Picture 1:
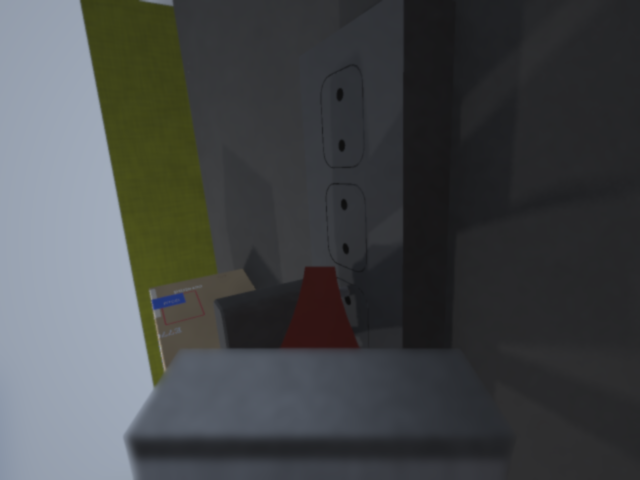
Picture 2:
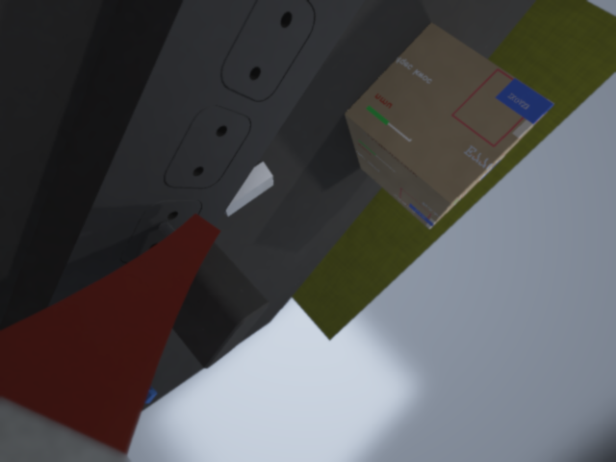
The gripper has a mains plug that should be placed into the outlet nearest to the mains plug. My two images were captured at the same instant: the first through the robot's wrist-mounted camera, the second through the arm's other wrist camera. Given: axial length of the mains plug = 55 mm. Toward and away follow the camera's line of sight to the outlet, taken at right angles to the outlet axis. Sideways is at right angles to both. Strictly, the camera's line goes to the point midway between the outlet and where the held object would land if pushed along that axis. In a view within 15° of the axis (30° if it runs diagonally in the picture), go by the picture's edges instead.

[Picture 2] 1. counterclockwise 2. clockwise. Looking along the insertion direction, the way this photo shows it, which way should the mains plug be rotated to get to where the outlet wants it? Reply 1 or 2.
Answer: 2
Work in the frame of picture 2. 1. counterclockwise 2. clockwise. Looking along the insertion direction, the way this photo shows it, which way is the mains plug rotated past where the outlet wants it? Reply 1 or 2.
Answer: 1
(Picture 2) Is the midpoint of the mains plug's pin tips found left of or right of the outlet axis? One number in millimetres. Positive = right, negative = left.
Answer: -5
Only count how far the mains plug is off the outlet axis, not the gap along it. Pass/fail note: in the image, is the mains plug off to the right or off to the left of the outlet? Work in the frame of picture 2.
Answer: Off to the left
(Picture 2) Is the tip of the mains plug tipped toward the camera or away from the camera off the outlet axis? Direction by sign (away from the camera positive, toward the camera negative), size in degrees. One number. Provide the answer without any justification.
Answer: -1.8
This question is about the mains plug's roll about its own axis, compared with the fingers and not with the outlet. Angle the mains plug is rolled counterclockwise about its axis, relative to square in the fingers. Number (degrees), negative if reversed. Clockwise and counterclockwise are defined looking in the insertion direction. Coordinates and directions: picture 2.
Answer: 12.0
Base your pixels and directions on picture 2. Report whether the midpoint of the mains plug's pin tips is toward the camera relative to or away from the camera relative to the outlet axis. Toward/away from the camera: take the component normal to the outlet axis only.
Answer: Away
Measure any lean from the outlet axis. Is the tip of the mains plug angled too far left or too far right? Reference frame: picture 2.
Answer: Too far left
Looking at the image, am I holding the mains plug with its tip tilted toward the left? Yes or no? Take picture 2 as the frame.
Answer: Yes
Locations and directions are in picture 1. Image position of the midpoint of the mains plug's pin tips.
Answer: (349, 311)
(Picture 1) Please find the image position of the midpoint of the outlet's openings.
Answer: (348, 319)
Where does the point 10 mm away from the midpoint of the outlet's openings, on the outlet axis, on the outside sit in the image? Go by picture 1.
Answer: (329, 325)
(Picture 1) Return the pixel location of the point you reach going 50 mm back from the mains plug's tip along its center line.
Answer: (238, 345)
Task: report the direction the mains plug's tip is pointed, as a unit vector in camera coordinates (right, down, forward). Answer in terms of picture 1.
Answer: [0.88, -0.16, 0.44]
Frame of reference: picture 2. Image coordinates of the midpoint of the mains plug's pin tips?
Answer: (155, 240)
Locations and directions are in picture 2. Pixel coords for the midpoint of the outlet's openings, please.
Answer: (163, 231)
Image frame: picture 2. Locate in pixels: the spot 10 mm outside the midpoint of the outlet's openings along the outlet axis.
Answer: (176, 248)
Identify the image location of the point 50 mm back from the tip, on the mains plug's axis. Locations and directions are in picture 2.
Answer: (229, 326)
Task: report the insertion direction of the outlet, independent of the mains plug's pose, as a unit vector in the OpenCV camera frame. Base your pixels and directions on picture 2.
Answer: [-0.67, -0.69, 0.27]
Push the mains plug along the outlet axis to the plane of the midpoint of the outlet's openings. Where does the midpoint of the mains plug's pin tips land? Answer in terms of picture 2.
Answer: (155, 239)
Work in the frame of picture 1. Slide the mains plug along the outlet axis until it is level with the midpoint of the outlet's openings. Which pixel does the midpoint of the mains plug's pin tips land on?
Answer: (350, 311)
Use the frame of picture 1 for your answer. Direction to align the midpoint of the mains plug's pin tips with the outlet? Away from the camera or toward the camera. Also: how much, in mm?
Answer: Away, 4 mm
